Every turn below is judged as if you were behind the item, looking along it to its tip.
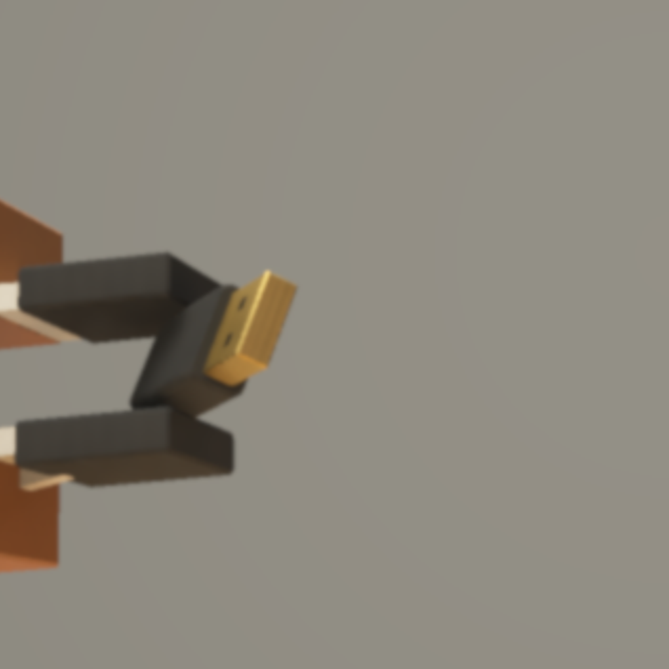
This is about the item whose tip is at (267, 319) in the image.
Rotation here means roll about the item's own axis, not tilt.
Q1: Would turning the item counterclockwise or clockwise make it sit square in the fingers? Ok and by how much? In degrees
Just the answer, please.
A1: Clockwise, 21°
